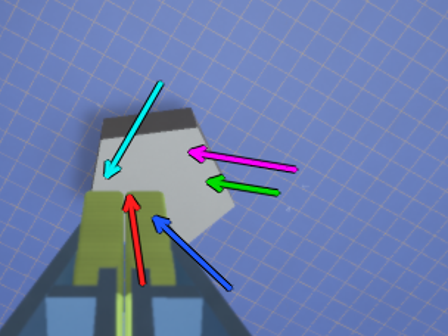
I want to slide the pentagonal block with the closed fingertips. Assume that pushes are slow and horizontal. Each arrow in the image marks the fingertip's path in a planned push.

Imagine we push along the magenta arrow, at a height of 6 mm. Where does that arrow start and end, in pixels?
From (294, 169) to (191, 152)

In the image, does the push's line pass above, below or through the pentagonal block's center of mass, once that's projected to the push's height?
Above it

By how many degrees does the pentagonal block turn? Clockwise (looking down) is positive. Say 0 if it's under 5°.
-13
